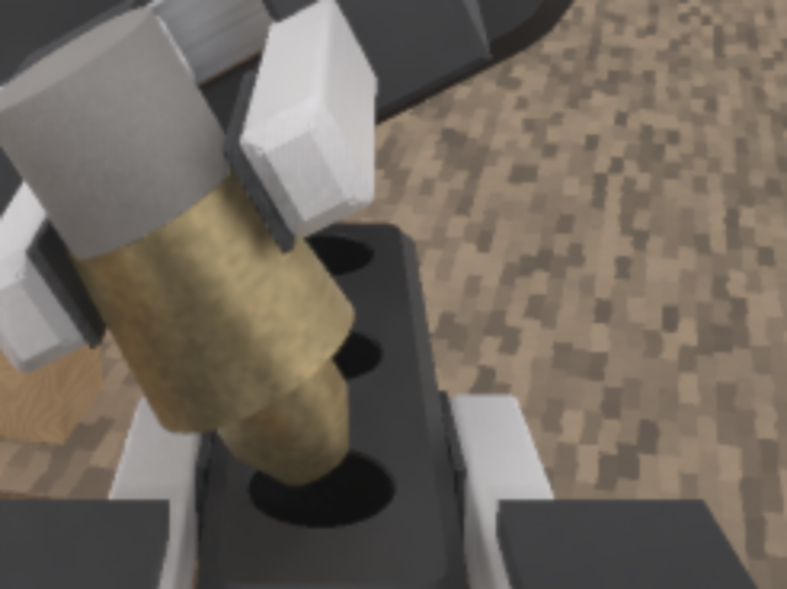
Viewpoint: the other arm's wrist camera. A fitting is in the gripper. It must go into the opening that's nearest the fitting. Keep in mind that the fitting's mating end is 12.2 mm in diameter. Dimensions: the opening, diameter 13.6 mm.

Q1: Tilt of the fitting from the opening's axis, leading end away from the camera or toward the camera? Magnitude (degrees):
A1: Toward, 2°
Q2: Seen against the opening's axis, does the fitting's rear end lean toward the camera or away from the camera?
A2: Away
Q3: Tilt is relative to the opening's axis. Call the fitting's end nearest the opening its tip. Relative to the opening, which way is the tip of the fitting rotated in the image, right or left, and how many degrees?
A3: Right, 29 degrees
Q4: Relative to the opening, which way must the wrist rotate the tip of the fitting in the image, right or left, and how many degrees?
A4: Left, 29 degrees
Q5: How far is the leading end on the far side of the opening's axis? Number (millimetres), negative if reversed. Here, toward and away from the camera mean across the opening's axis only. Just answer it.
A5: +0.1
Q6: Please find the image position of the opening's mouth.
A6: (320, 484)
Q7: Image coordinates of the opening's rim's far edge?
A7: (320, 447)
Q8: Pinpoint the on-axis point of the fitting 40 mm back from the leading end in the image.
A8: (80, 84)
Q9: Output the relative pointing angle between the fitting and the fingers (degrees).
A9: 90°
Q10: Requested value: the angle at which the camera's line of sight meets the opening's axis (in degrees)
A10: 57°
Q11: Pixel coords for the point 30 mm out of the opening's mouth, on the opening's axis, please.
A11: (321, 181)
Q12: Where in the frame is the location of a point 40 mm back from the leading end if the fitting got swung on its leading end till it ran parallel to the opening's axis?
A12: (315, 29)
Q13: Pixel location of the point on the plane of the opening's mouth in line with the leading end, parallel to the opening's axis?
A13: (315, 484)
